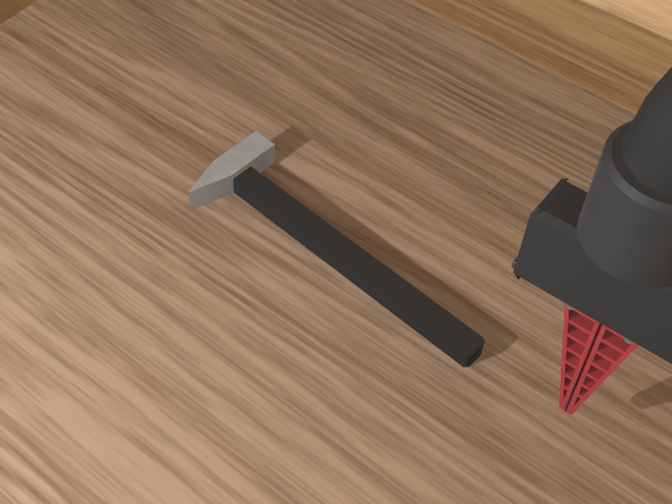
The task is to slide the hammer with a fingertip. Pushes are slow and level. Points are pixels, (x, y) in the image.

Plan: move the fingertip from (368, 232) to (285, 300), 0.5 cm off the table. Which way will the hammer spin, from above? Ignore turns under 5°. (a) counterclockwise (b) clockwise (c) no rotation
b
